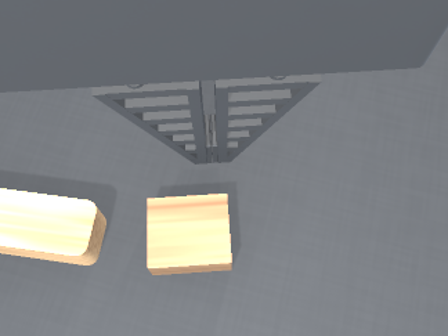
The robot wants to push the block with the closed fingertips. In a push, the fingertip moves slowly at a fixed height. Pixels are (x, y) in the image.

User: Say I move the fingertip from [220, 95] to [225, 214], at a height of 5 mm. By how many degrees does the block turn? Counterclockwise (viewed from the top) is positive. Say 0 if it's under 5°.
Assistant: -17
